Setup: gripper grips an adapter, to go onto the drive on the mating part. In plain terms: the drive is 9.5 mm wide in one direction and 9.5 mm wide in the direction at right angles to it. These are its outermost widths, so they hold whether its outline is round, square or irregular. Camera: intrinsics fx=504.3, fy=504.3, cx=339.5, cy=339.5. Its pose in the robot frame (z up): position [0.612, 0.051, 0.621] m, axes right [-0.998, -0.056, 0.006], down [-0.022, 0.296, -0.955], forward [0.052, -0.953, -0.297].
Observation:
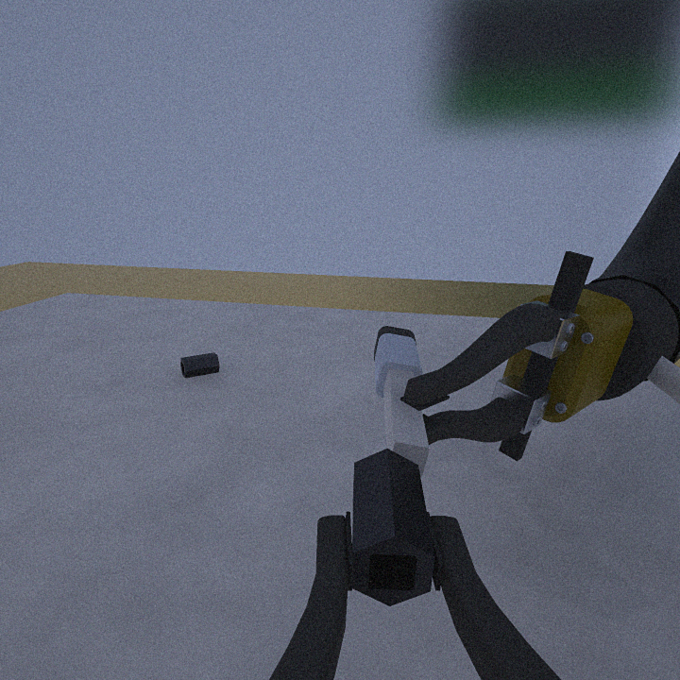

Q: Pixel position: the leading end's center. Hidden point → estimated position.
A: (385, 478)
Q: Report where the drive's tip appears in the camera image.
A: (408, 459)
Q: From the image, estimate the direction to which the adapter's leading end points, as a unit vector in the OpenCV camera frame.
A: [0.04, -0.37, 0.93]
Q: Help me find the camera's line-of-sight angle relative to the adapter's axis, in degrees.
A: 37
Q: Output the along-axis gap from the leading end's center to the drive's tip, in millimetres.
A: 0.4
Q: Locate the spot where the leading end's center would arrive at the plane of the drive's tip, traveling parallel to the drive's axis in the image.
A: (385, 477)
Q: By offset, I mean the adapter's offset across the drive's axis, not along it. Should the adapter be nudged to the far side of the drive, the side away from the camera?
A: No
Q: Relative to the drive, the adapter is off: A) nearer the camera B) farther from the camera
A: B
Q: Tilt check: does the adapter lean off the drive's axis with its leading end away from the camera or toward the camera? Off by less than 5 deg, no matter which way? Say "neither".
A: neither
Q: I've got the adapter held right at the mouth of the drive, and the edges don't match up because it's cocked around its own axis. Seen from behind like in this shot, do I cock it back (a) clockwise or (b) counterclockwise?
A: a
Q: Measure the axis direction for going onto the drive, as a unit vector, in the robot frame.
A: [0.00, -1.00, 0.06]
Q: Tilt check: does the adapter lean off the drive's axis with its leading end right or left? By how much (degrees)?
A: 1 deg left
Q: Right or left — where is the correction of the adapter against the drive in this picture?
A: Right
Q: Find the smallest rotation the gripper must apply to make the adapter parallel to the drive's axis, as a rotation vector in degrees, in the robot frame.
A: [1, 0, -1]
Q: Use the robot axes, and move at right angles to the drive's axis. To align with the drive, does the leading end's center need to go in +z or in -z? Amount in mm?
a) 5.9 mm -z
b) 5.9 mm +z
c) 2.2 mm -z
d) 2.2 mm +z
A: b
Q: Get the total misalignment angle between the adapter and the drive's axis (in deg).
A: 2
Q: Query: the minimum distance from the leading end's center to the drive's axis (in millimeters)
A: 8.5
